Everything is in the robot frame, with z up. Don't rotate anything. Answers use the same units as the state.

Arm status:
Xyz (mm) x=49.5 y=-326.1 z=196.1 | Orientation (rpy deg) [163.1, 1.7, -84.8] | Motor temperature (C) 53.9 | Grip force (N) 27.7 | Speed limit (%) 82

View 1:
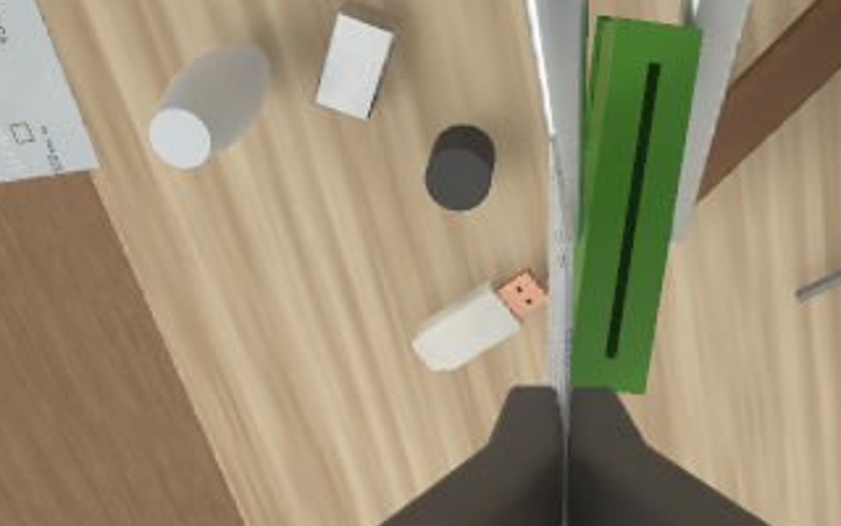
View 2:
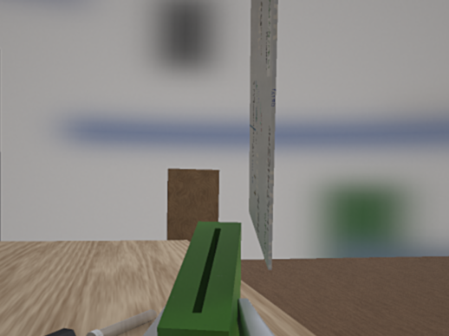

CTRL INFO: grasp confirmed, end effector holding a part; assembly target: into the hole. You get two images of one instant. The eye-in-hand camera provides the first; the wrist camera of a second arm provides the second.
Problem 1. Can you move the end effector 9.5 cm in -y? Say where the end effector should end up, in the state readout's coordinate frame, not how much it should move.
x=49.5 y=-421.1 z=196.1
